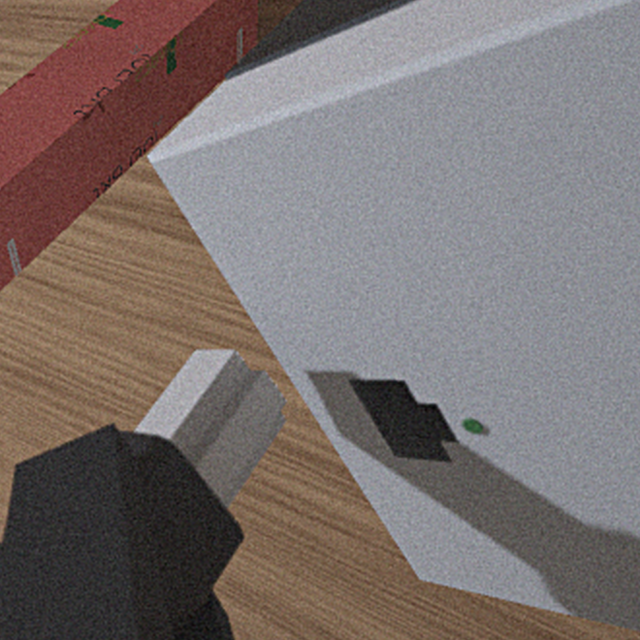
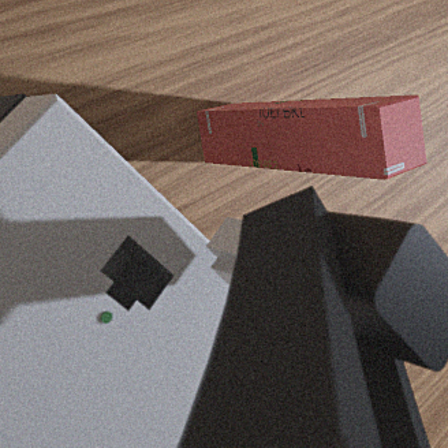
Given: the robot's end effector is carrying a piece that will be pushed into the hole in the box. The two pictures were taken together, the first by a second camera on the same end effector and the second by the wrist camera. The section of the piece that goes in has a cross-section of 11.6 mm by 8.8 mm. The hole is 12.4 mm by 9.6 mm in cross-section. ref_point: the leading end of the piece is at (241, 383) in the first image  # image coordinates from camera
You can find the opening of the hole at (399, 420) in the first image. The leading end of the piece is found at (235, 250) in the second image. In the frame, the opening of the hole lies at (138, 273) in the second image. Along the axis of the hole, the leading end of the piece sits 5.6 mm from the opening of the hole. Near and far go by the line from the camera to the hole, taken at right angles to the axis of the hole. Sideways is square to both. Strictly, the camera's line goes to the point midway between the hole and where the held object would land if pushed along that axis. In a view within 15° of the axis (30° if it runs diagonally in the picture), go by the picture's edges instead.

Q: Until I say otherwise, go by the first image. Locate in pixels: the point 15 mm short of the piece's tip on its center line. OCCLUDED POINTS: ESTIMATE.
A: (173, 480)
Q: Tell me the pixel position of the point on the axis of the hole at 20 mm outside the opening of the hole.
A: (309, 557)
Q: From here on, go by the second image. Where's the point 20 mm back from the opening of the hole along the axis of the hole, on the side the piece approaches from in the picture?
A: (200, 300)
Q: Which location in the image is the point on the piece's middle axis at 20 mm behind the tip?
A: (305, 268)
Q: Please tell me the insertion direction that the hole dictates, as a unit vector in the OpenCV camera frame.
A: [-0.63, 0.00, 0.78]
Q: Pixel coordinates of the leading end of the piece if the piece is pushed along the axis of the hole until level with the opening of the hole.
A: (218, 245)
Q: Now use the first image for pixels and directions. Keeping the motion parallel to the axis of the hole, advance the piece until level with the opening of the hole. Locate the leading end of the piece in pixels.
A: (266, 352)
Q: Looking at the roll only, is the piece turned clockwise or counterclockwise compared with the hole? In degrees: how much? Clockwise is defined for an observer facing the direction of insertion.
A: 1 degree clockwise
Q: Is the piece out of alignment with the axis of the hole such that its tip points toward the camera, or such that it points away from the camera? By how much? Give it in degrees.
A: 2 degrees toward
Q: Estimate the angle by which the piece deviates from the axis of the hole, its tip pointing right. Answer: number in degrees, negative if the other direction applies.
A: -3
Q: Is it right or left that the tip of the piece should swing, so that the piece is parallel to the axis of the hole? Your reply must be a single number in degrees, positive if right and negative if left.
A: 3
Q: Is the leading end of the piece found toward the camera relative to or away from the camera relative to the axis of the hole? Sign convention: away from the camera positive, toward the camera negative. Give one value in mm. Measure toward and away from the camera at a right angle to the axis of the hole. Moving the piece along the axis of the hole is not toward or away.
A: 4
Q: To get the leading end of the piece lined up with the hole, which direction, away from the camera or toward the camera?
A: Toward
